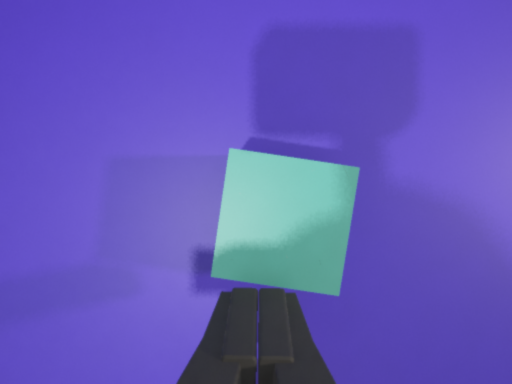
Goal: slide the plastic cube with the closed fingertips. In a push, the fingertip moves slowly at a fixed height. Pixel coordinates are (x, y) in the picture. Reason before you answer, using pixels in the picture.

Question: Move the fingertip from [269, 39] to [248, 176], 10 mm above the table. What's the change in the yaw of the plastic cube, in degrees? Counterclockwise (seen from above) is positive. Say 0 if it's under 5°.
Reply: Center of mass: [281, 215]
Looking along the push, its line passes 14 mm right of the center of mass.
Pushing on the right turns it counterclockwise.
Answer: 19
